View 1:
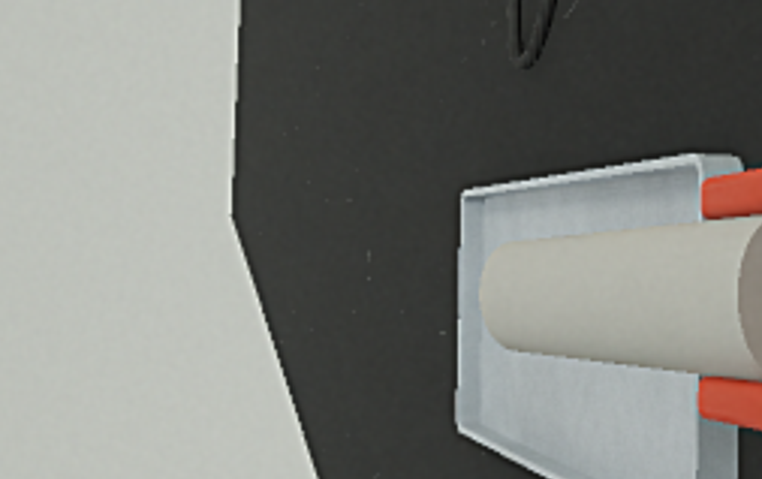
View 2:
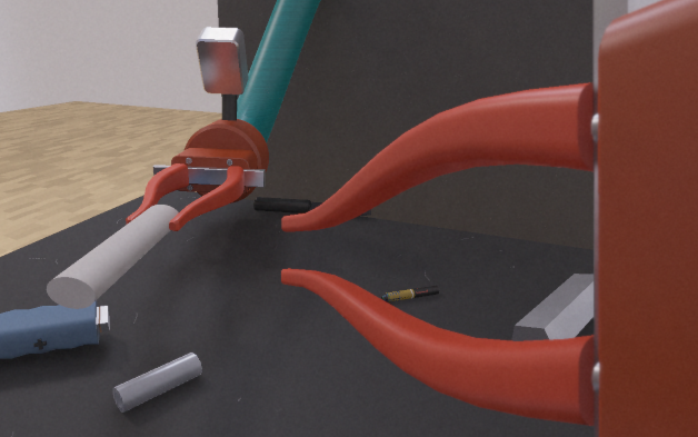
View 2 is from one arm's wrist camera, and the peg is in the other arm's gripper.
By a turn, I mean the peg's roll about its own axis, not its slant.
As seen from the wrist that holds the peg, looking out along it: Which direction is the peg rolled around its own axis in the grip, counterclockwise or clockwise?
Counterclockwise

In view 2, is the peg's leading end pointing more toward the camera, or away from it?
Toward
